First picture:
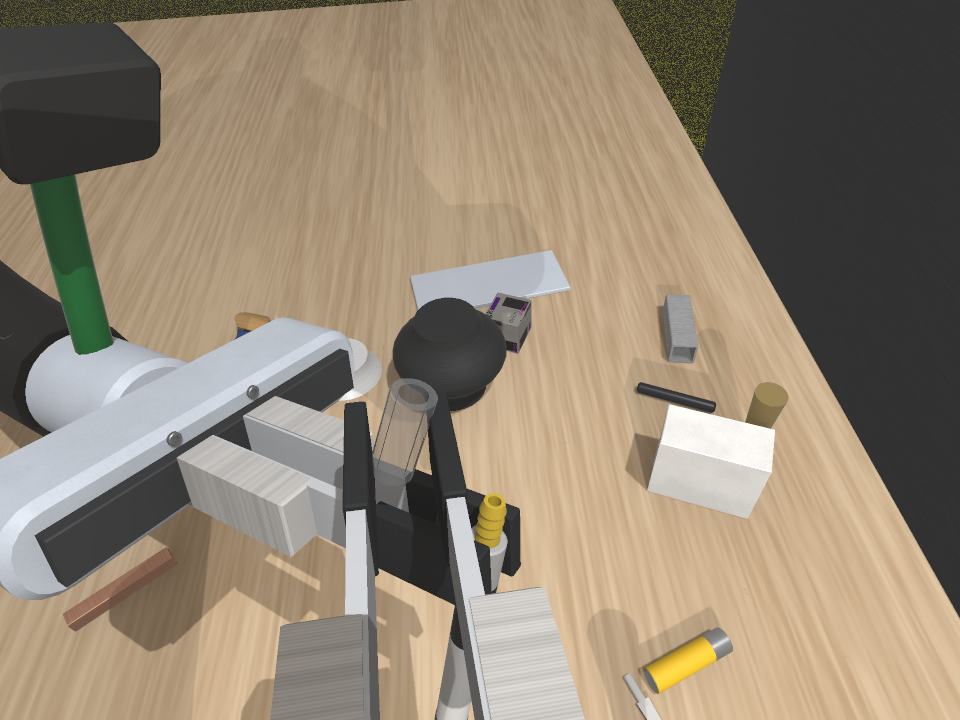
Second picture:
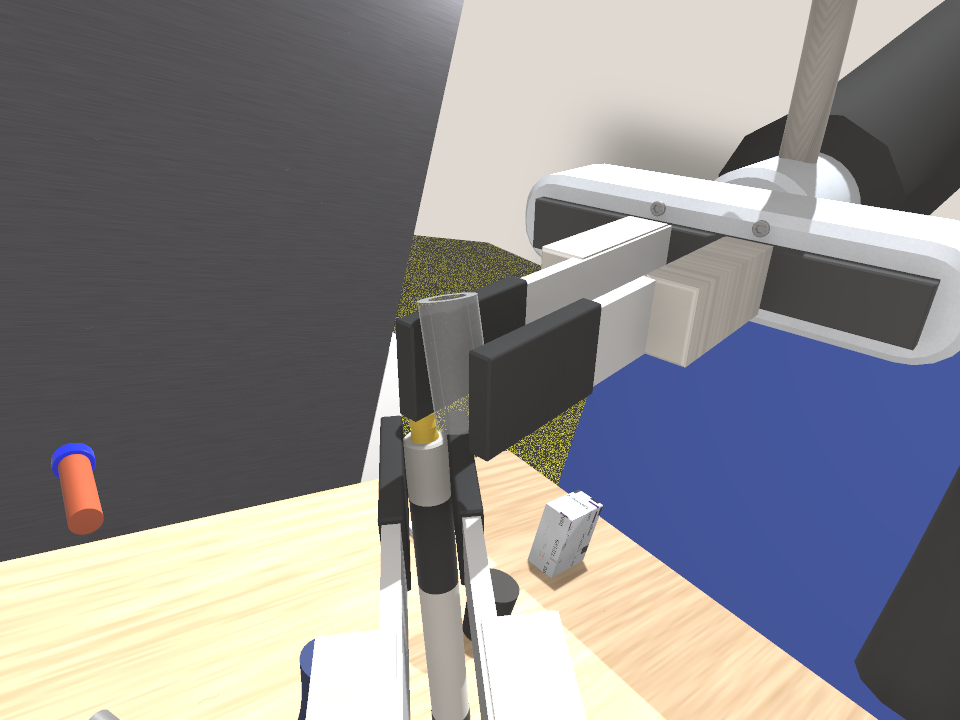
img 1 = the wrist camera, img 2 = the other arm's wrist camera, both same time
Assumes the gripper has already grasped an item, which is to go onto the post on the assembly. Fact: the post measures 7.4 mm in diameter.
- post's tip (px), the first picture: (494, 501)
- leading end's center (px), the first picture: (391, 469)
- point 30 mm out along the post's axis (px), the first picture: (512, 413)
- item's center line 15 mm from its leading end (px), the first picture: (403, 429)
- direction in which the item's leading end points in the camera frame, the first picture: [-0.28, 0.79, 0.55]
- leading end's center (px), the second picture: (465, 425)
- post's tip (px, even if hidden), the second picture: (419, 385)
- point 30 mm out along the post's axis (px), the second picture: (408, 267)
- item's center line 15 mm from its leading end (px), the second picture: (455, 356)
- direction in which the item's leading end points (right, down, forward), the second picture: [0.13, 0.97, 0.21]
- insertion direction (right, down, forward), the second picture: [0.06, 0.94, 0.35]
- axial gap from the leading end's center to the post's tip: 1.3 mm
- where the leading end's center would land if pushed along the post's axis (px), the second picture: (466, 430)
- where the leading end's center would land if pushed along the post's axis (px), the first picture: (390, 473)
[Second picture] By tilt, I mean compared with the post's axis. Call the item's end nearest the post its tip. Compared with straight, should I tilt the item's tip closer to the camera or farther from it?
Farther from the camera.
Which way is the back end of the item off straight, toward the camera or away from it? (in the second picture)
Away from the camera, by 8.4°.
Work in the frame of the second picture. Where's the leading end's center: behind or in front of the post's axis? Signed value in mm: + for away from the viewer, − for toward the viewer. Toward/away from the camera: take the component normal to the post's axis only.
-27.6
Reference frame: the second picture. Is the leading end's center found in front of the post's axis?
yes
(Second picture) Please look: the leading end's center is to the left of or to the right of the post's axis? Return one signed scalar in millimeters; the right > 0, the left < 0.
9.7
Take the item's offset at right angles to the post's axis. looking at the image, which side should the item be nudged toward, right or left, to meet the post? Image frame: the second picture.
left
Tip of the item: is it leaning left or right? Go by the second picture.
Right.
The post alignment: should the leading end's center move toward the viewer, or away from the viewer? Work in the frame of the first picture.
toward
